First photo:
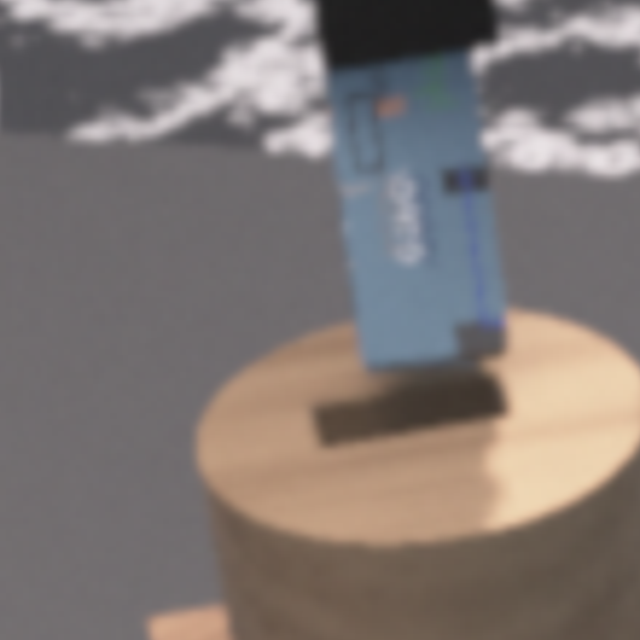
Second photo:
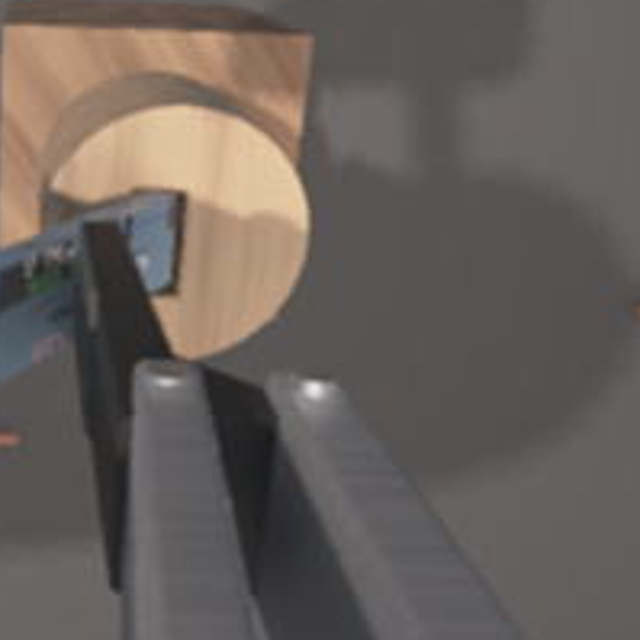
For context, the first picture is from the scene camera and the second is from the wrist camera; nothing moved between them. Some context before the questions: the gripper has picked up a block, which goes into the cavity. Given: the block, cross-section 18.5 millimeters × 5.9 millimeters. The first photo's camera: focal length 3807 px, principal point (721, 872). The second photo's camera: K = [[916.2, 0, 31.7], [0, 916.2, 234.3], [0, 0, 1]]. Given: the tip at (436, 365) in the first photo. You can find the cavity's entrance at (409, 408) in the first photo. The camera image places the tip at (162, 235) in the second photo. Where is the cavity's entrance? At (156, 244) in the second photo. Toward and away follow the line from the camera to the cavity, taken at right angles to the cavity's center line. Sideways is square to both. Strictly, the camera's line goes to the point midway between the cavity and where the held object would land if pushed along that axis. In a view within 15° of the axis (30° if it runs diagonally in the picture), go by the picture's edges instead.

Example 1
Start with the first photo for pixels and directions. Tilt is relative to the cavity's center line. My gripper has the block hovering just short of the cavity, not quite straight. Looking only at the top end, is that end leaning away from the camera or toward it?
Away from the camera.
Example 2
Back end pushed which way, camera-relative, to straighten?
Toward the camera.
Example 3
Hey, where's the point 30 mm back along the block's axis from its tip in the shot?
(405, 126)
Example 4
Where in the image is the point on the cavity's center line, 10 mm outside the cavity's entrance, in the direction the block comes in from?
(399, 339)
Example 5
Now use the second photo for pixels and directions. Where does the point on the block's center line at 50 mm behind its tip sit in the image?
(30, 300)
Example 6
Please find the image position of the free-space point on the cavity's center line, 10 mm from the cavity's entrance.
(163, 261)
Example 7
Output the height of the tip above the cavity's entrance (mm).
5.5 mm
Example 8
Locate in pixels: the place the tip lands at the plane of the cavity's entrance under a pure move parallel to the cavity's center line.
(158, 226)
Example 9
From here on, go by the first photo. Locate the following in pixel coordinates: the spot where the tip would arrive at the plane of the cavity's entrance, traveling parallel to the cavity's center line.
(441, 403)
